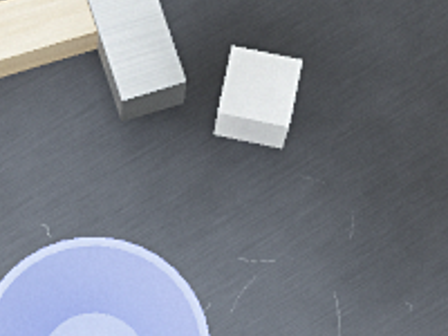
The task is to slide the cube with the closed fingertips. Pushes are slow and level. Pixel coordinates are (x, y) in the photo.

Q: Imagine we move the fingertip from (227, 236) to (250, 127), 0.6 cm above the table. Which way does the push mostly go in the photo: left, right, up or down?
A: up

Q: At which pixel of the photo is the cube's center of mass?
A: (257, 97)

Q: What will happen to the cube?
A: It slides along with almost no turn.
